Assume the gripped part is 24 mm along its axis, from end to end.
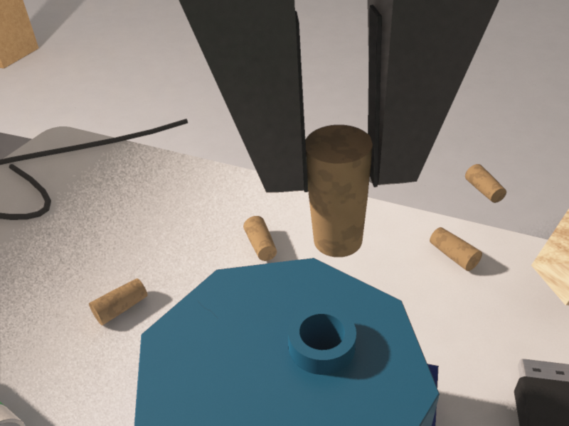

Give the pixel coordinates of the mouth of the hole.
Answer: [322, 331]
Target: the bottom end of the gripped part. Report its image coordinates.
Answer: [338, 239]
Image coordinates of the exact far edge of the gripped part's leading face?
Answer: [338, 223]
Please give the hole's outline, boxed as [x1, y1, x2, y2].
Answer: [299, 313, 344, 350]
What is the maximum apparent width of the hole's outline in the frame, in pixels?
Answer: 46 px
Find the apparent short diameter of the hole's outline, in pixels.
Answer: 36 px
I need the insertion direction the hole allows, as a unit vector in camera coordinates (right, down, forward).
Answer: [0.03, 0.77, 0.63]
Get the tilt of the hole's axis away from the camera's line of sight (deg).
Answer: 38°
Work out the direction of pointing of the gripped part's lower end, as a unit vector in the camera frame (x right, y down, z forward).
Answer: [0.06, 0.74, 0.67]
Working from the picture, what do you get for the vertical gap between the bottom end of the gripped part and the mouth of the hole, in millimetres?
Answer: 41.7 mm
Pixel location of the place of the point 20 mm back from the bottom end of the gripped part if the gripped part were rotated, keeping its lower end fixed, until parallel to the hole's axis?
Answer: [341, 157]
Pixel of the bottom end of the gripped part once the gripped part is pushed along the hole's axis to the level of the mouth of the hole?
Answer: [332, 362]
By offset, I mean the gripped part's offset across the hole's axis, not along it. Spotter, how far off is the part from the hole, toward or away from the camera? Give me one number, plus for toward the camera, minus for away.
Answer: +9.6 mm
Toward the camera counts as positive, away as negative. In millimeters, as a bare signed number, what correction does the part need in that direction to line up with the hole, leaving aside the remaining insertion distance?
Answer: -9.6
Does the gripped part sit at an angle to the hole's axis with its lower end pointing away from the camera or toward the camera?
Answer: away
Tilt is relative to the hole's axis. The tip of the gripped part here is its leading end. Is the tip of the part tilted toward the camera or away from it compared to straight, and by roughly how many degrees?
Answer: Away from the camera, 3°
